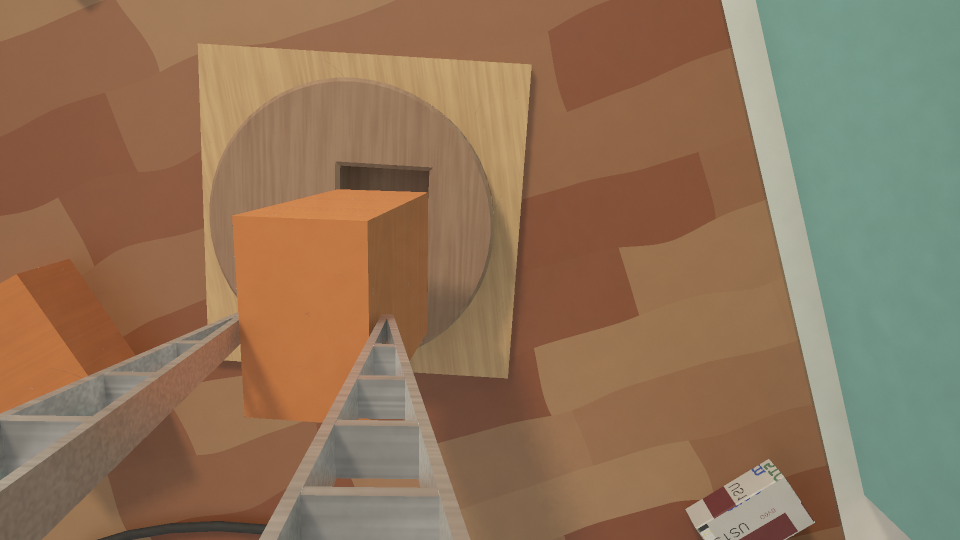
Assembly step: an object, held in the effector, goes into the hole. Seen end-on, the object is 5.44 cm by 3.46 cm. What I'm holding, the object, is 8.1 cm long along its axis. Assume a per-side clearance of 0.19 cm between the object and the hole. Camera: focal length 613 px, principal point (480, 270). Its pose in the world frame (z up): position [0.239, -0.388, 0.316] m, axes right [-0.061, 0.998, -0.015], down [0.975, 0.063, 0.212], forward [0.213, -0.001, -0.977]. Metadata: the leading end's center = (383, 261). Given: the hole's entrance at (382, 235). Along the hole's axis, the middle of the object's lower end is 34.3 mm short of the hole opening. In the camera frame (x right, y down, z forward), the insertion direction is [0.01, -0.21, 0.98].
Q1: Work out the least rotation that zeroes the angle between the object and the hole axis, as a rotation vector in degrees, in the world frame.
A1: [-5, 0, 0]
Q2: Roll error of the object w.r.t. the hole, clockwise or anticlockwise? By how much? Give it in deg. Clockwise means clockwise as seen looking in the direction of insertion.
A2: anticlockwise, 2°
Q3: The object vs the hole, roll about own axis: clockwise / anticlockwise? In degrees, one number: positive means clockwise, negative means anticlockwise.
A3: -2
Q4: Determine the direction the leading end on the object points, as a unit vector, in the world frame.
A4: [0.00, 0.09, -1.00]
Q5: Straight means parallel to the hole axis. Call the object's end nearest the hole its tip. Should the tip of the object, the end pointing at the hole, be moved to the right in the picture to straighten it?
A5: No
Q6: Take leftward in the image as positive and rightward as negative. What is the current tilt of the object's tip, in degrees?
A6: -5°
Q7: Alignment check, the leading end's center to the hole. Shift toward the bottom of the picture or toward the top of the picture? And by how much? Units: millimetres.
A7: up, 4.6 mm
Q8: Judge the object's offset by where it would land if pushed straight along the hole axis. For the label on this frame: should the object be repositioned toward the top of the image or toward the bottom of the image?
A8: Top
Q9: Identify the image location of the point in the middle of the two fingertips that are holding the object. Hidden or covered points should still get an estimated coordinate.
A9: (316, 323)
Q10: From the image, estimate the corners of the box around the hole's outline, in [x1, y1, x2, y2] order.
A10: [337, 165, 429, 302]
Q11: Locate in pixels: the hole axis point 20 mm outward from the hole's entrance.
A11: (373, 243)
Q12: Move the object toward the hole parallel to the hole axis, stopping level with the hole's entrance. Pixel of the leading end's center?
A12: (396, 246)
